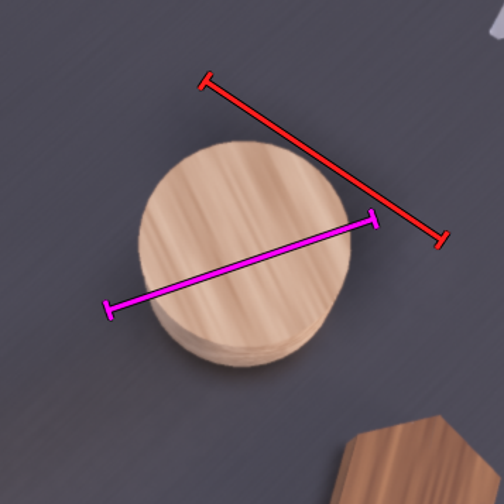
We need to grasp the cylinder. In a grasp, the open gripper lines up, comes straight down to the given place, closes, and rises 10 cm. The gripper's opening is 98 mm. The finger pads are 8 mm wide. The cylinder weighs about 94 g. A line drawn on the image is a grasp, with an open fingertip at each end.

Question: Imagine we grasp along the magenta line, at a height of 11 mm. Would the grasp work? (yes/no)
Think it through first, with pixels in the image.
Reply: Open fingertips: (108, 310) and (373, 218)
Way in: clear.
The fingers overlap it by 33 mm from their tips.
Width at the pads: 67 mm
Once gripped, the pads press on it head-on.
Weight: about 94 g
Center of mass: (242, 257), 0 mm horizontally from the middle of where it's gripped
The pads can hold that.
Answer: yes
